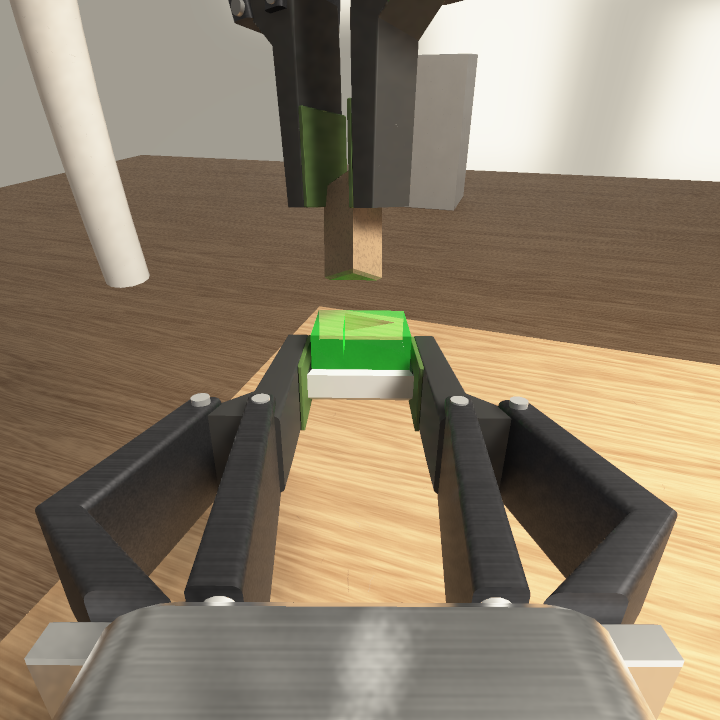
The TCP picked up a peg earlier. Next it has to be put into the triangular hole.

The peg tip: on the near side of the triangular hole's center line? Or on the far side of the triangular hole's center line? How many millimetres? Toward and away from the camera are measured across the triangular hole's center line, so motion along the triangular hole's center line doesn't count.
0 mm
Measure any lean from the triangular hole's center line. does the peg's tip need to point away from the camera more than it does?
yes
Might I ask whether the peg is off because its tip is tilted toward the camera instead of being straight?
Yes
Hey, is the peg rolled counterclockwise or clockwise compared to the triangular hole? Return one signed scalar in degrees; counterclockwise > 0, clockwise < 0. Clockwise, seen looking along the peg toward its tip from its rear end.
31.0
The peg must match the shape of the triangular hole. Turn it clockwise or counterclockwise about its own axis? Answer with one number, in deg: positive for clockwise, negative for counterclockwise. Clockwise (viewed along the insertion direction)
31.0
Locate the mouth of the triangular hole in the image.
(361, 322)
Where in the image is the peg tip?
(353, 277)
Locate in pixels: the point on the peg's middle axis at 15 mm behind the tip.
(353, 234)
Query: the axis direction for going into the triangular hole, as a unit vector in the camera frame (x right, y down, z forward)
[-0.02, 0.91, 0.41]
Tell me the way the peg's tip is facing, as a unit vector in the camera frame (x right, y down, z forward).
[0.00, 1.00, 0.05]
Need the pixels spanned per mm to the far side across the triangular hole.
0.8
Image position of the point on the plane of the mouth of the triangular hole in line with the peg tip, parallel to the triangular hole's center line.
(353, 321)
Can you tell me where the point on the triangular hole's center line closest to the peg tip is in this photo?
(361, 278)
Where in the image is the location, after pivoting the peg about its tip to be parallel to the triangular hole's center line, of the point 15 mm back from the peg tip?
(353, 233)
